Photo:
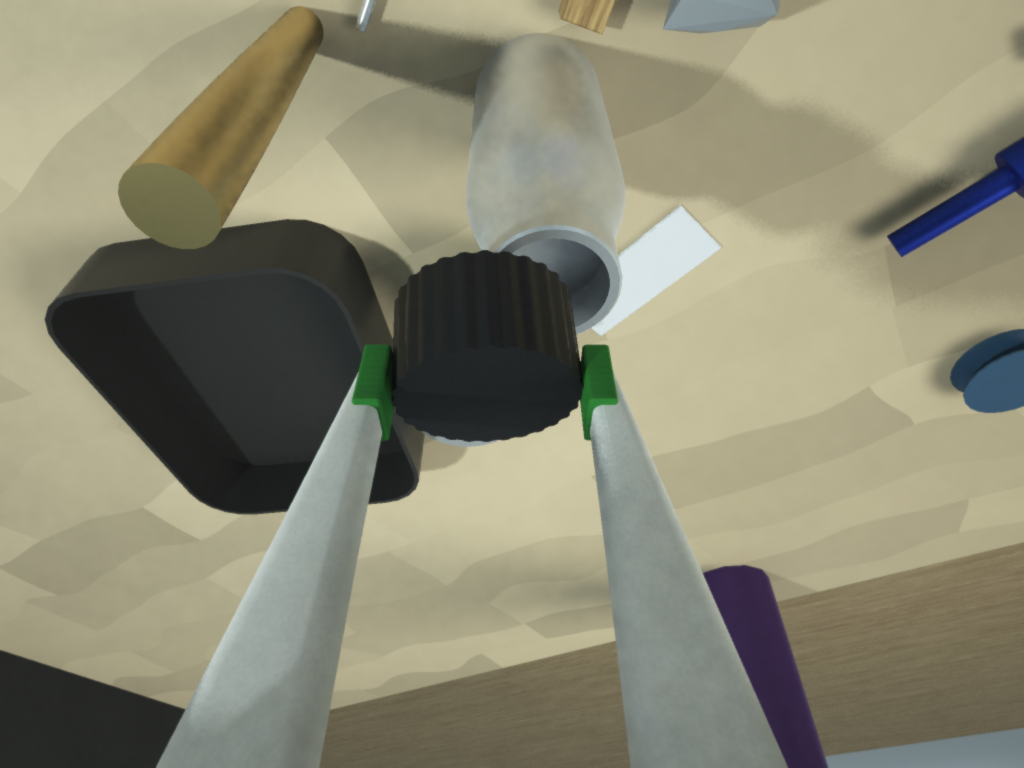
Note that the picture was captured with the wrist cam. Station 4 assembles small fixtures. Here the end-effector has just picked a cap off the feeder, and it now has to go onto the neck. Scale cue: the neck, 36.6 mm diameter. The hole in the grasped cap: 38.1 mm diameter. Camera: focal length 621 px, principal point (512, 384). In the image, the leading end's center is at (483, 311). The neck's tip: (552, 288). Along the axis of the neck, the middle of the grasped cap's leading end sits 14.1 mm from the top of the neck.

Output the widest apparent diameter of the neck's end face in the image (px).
135 px

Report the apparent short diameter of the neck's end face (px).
108 px

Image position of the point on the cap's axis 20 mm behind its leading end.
(487, 382)

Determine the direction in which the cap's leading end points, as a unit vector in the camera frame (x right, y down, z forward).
[-0.07, -0.86, 0.51]

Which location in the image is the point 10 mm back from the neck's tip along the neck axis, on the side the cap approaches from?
(554, 312)

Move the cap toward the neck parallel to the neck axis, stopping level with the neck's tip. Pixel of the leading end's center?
(484, 276)

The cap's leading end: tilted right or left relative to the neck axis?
Left

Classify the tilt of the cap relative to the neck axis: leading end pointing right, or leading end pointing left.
Left

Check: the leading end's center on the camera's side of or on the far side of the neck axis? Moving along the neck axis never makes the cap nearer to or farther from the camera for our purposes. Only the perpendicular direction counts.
Camera's side

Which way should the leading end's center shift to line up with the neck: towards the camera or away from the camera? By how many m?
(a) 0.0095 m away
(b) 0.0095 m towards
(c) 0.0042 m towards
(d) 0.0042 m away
d

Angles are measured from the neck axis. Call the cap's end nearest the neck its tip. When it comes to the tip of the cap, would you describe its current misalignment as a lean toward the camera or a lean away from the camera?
Toward

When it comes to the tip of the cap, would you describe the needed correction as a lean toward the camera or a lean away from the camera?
Away
